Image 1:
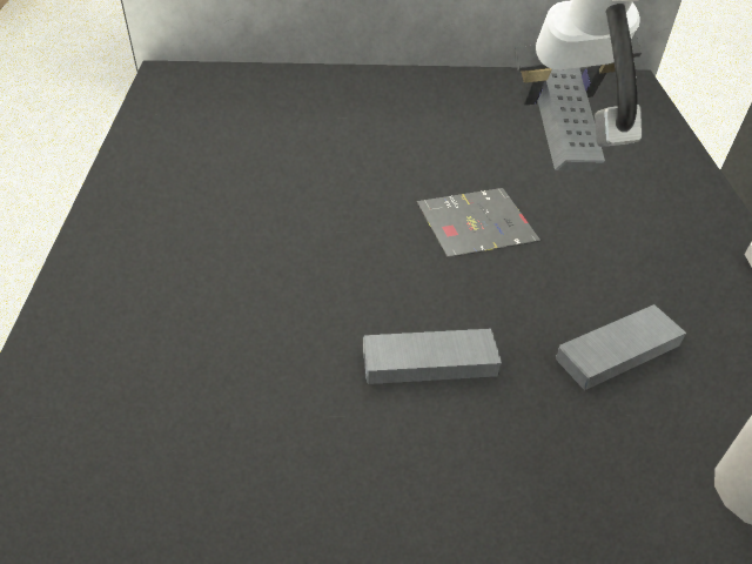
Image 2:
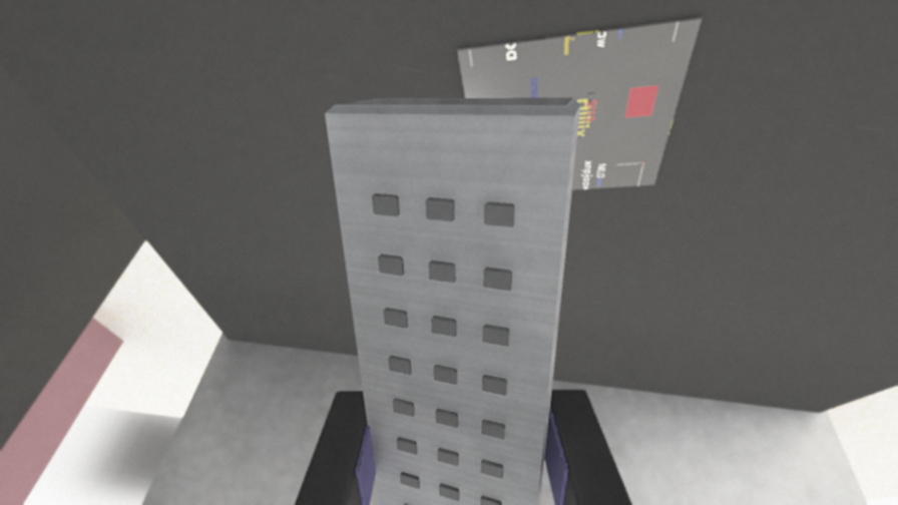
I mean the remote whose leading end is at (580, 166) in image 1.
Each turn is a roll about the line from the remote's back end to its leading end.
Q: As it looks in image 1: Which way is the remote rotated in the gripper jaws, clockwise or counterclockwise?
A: Clockwise

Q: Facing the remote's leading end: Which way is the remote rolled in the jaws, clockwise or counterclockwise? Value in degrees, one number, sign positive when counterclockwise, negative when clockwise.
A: -18

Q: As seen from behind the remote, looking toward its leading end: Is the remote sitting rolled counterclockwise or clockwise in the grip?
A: Counterclockwise

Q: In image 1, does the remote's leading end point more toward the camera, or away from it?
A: Toward

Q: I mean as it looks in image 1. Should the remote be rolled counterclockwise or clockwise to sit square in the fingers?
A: Counterclockwise
